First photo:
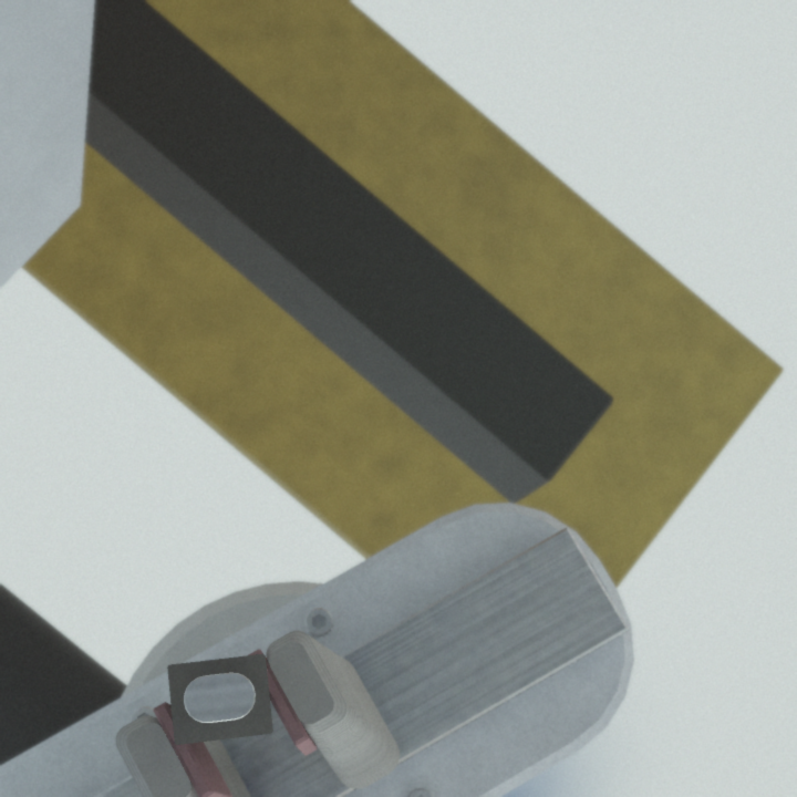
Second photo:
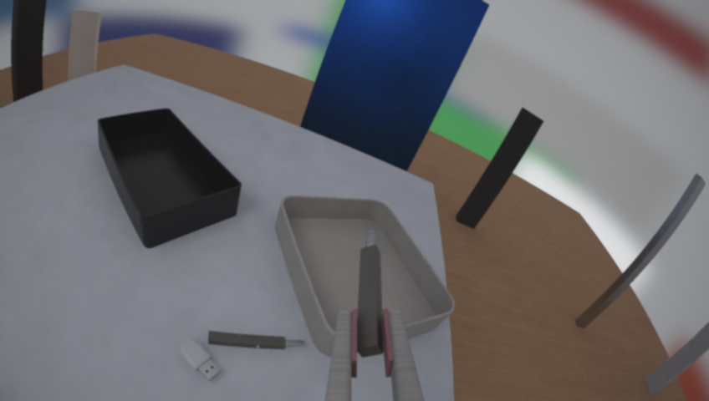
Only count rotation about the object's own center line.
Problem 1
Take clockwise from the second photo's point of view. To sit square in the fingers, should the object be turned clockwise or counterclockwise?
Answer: clockwise

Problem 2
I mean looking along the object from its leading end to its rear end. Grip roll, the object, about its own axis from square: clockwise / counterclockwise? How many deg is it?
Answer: clockwise, 23°

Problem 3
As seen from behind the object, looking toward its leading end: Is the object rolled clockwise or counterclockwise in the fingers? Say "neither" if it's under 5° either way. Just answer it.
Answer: counterclockwise
